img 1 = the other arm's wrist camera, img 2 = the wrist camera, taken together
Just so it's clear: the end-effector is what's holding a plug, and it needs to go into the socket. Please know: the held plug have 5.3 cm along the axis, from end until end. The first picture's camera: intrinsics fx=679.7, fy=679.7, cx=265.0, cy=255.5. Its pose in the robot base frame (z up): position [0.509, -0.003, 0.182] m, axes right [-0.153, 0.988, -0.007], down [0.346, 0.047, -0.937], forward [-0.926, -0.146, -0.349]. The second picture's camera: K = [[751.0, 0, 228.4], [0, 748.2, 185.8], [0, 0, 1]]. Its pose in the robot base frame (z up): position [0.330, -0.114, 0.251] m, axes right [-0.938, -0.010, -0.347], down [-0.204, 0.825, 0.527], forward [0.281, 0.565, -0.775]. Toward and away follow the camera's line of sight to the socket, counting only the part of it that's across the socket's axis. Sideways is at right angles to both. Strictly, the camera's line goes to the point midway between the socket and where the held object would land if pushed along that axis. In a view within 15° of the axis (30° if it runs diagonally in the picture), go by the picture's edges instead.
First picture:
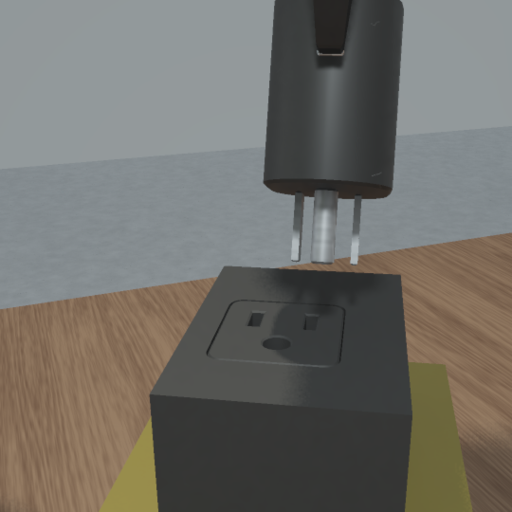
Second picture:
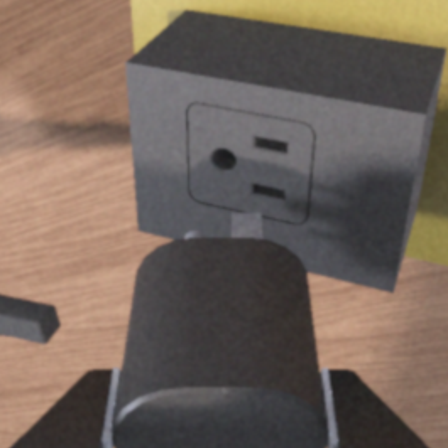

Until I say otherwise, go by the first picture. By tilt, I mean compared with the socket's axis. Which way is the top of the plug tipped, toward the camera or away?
away

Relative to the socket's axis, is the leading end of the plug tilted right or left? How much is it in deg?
Left, 3°

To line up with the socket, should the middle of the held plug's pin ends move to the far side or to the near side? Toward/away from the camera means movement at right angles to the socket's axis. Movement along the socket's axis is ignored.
Far side

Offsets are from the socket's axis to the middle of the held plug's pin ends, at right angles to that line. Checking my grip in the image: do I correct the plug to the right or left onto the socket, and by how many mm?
Left, 9.1 mm

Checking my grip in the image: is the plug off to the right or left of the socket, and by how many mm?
Right, 9.1 mm

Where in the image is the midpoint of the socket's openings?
[280, 330]

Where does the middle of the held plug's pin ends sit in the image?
[323, 263]

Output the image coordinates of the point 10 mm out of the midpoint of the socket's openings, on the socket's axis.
[280, 288]

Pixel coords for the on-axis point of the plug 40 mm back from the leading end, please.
[335, 74]

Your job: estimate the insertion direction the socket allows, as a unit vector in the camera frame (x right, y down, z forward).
[0.01, 0.94, 0.35]

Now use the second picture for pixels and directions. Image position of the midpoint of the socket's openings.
[248, 165]

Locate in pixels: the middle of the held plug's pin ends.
[222, 237]

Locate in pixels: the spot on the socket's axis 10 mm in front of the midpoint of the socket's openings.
[233, 188]

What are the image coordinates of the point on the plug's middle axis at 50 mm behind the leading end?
[220, 430]

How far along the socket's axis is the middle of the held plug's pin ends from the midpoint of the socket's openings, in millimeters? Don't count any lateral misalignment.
16.2 mm

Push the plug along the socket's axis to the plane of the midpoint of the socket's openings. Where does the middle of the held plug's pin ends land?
[246, 197]

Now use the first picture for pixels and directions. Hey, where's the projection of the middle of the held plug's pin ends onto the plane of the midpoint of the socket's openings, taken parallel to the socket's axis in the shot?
[321, 332]
